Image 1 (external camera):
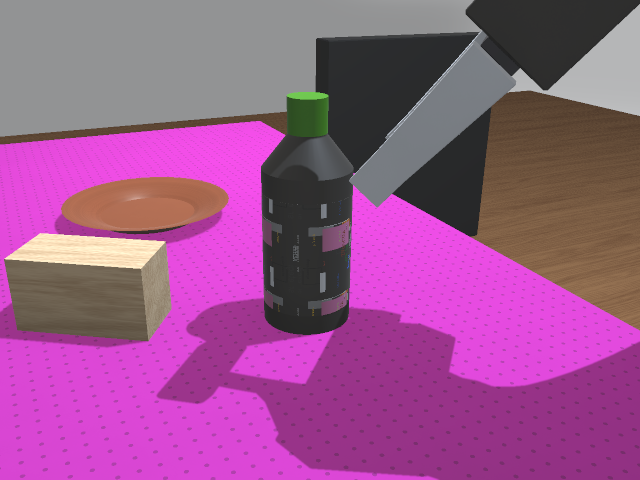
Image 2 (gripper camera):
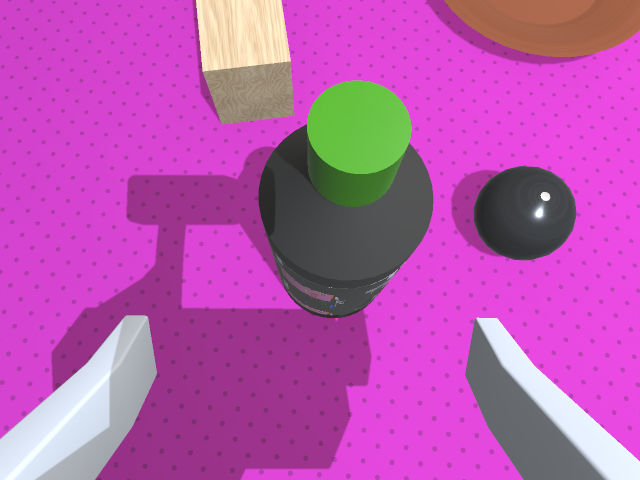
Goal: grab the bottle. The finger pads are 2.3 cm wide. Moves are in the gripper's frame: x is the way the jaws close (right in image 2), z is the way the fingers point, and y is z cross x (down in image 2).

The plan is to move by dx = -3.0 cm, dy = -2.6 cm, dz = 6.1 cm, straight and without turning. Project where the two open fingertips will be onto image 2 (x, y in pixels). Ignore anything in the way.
(118, 202) and (363, 205)

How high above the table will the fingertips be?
9.4 cm

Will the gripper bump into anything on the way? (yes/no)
yes
